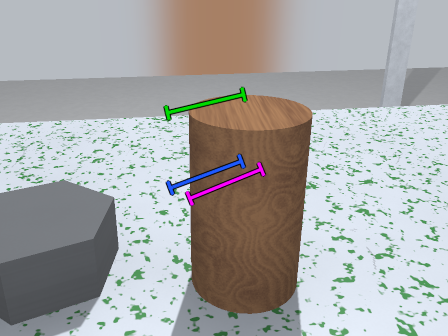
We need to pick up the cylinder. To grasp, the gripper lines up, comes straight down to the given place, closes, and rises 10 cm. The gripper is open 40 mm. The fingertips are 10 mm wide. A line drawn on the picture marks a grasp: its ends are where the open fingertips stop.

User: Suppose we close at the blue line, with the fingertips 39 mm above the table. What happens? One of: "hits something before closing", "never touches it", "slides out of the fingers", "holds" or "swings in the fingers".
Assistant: slides out of the fingers
